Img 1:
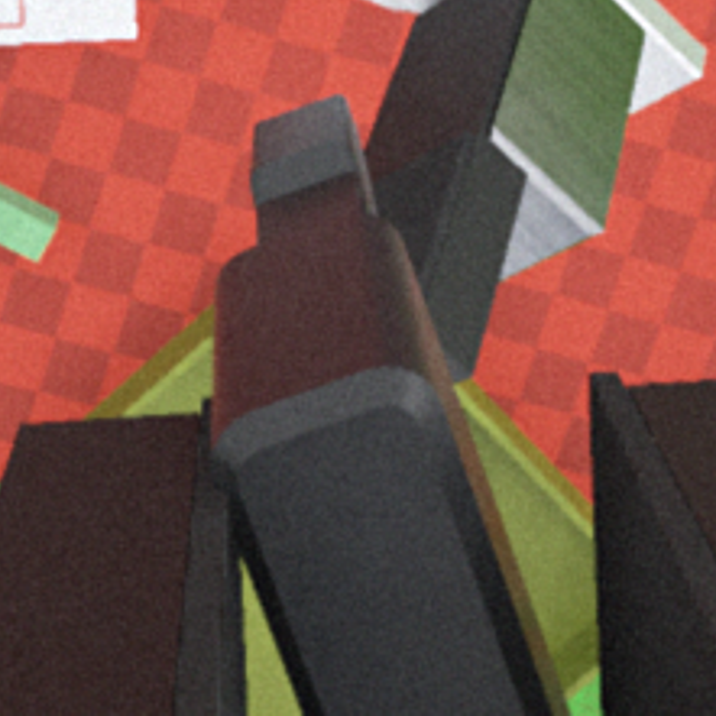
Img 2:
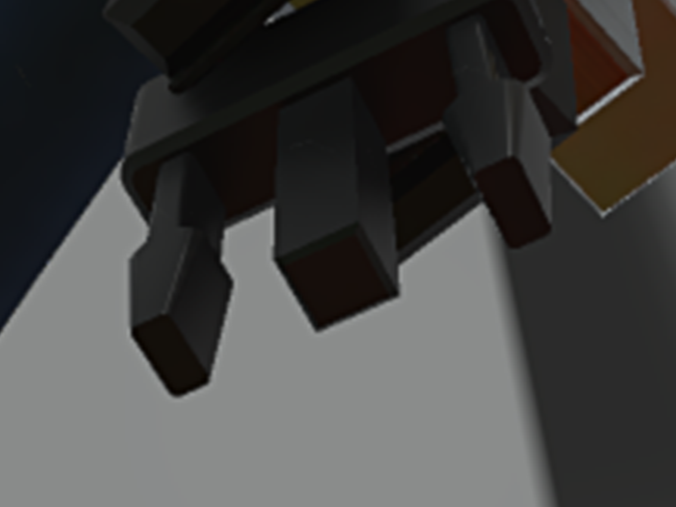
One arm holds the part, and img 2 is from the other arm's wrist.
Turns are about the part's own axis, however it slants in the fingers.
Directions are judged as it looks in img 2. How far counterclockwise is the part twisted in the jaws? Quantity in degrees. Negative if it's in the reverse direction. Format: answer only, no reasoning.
-16.8
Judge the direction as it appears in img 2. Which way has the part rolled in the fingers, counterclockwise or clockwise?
clockwise
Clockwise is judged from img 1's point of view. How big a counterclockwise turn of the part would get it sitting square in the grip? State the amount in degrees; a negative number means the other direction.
-16.8
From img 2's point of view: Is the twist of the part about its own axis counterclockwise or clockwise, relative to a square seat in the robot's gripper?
clockwise
